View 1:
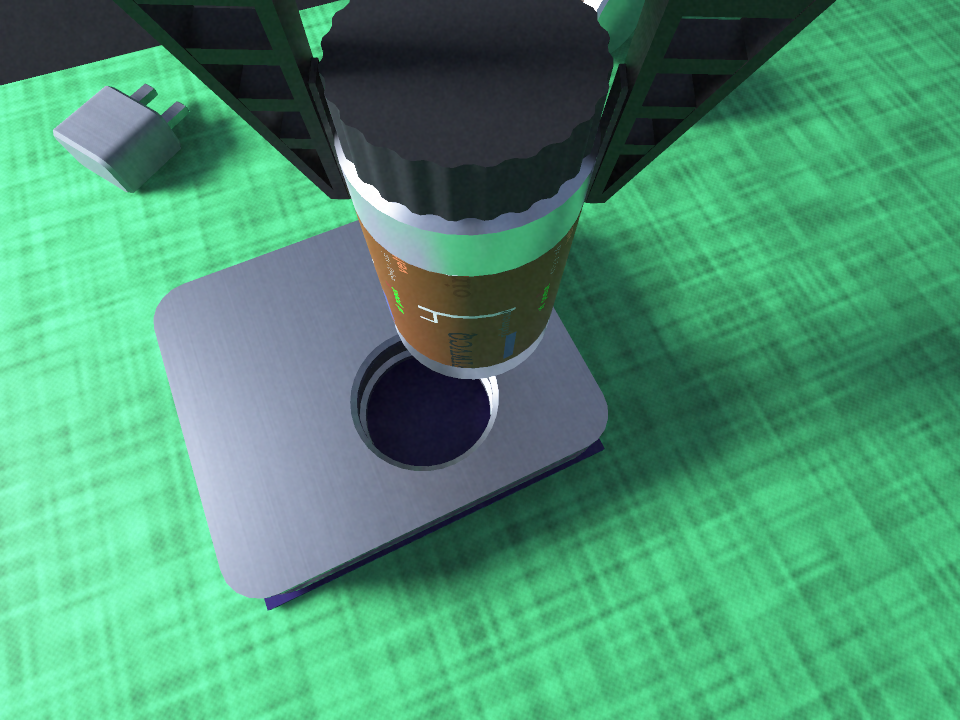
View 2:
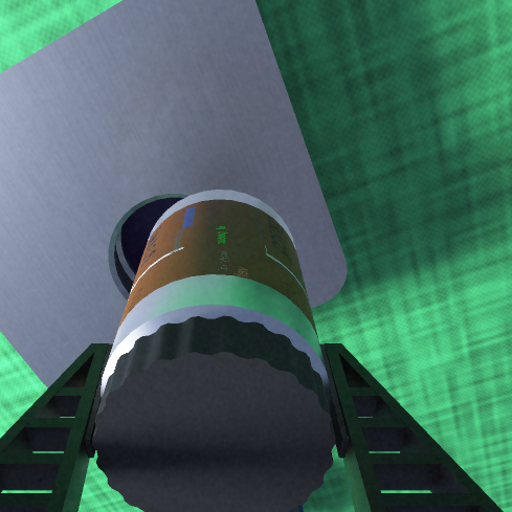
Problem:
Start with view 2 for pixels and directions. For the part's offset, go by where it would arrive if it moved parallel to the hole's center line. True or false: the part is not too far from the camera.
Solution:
True
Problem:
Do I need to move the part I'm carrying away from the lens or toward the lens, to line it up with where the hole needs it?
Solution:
I need to move it away from the lens.
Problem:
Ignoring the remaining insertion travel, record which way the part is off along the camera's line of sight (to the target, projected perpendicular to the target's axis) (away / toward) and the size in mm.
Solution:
Toward, 18.5 mm
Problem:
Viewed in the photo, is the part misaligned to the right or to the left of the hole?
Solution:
Right
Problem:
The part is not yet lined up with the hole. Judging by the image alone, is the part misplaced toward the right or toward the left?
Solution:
Toward the right
